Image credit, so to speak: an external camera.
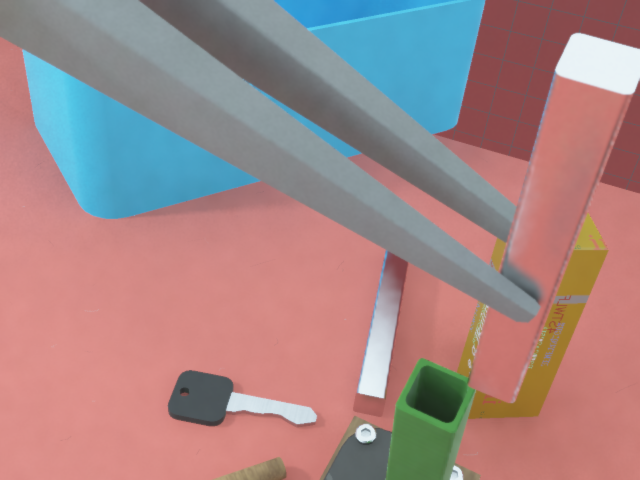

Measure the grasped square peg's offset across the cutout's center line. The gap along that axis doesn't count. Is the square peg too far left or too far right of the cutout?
right
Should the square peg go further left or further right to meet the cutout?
left
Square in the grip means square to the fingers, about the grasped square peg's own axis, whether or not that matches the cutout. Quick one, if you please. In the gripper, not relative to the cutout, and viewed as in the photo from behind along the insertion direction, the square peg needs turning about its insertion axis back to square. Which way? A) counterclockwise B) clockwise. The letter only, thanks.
B
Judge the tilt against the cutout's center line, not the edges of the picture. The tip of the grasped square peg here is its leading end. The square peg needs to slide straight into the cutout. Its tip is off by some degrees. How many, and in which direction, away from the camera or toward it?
1.7 degrees, toward the camera.
